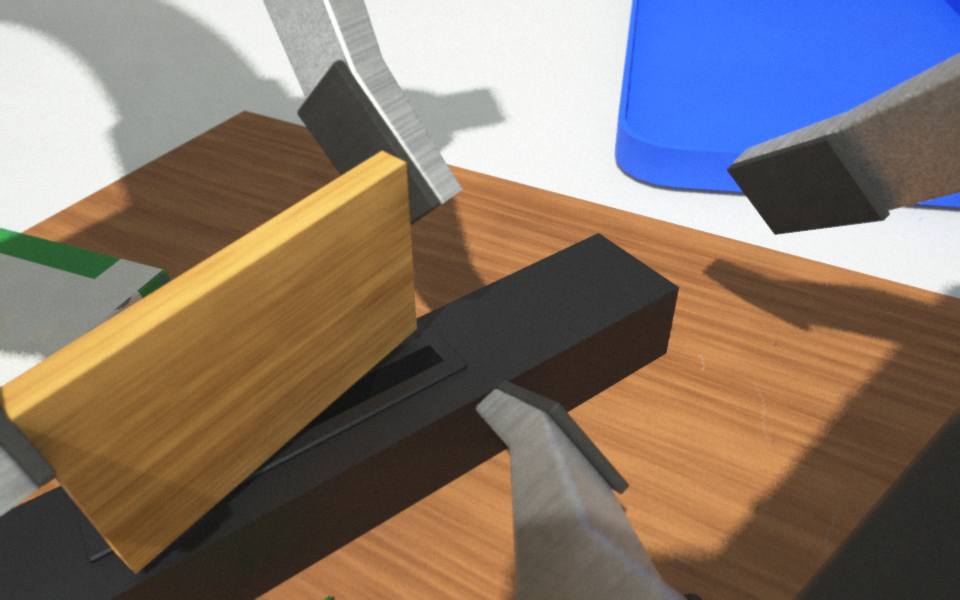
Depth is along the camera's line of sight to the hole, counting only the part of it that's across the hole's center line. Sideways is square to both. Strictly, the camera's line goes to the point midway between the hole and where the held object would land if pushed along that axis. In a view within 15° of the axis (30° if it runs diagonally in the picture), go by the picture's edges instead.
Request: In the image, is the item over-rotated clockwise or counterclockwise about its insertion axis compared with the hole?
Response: counterclockwise

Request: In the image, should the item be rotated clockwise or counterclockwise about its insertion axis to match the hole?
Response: clockwise

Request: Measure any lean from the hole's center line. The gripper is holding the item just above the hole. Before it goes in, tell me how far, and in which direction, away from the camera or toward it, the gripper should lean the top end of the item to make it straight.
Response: 6 degrees, away from the camera

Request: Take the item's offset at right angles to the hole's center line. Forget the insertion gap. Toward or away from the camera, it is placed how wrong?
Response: Too much toward the camera

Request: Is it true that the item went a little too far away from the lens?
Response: No
